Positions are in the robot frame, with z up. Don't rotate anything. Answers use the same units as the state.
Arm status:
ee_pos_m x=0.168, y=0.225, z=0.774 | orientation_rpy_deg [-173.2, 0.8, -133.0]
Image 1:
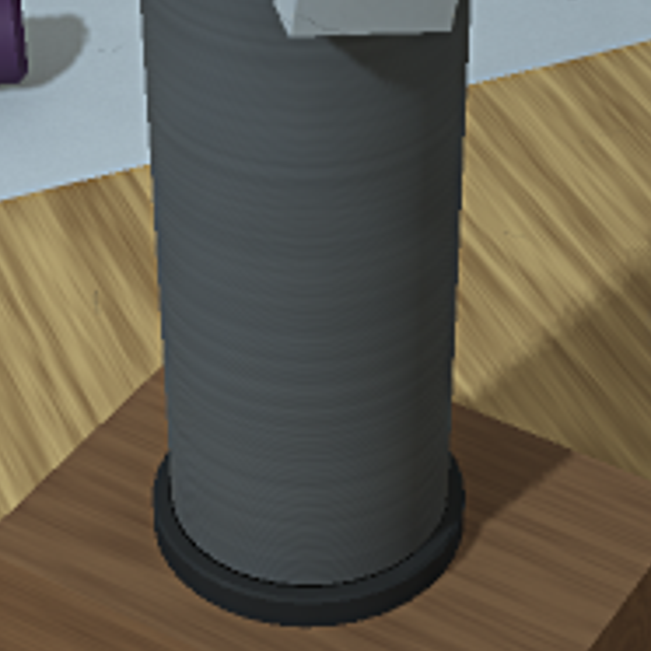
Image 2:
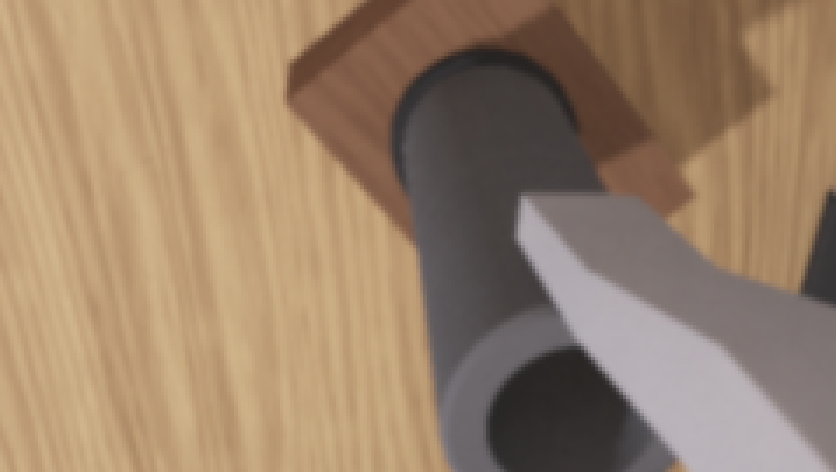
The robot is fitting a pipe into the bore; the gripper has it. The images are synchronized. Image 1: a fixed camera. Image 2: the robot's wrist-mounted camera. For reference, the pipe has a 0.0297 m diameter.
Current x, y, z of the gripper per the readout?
x=0.168, y=0.225, z=0.774
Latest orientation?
[-173.2, 0.8, -133.0]
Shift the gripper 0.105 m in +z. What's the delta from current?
x=0.000, y=0.000, z=0.105
